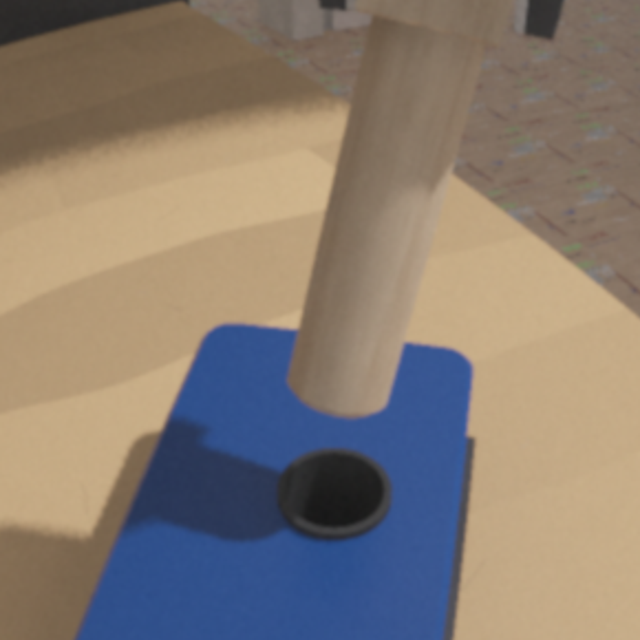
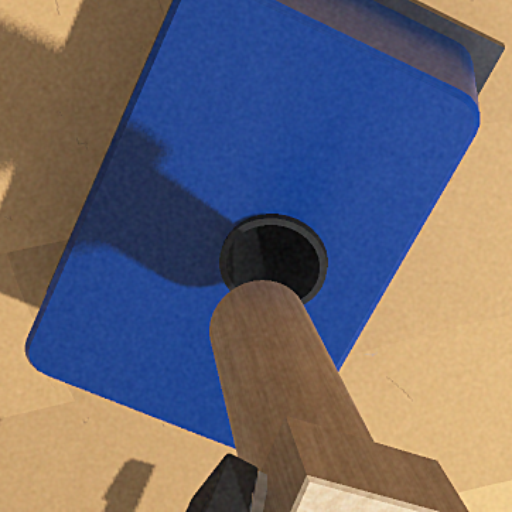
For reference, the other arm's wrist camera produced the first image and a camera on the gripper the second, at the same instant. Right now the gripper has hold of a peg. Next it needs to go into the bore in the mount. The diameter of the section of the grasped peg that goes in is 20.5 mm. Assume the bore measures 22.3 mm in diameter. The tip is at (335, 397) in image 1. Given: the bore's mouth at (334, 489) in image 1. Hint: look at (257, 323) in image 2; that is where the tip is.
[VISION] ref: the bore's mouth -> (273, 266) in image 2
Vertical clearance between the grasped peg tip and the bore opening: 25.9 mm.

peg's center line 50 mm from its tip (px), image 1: (396, 156)
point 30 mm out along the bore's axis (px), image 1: (335, 387)
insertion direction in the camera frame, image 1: [0.01, 0.62, 0.78]
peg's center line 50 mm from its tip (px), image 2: (298, 433)
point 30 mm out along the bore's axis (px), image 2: (252, 340)
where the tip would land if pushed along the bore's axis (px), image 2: (274, 260)
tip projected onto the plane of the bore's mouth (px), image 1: (334, 483)
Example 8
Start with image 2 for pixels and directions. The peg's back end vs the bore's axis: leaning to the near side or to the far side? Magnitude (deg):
near side, 17°
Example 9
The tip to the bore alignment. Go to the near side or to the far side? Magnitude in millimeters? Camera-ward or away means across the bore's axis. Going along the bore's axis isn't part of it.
far side, 1.6 mm
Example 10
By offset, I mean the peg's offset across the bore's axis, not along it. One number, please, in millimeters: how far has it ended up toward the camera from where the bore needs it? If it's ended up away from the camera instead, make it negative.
+1.6 mm
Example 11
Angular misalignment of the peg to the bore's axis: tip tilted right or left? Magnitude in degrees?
left, 13°
